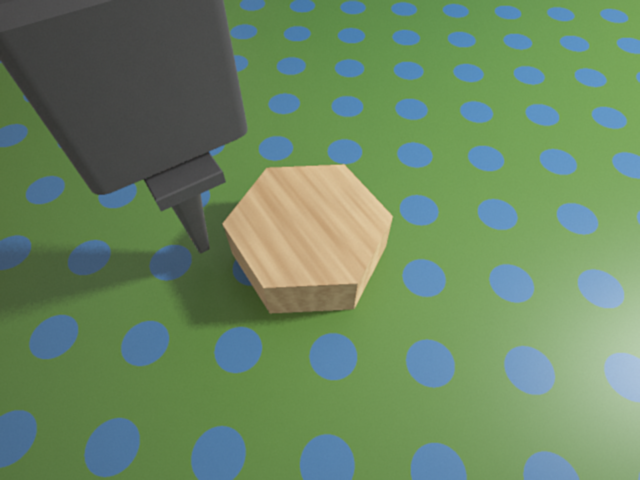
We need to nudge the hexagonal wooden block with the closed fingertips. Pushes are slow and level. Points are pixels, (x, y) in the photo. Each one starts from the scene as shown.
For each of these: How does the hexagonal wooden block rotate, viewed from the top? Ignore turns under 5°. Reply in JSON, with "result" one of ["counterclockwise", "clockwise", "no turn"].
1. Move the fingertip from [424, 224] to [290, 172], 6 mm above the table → {"result": "counterclockwise"}
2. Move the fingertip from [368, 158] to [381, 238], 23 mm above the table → {"result": "clockwise"}
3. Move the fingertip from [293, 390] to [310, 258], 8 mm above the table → {"result": "no turn"}
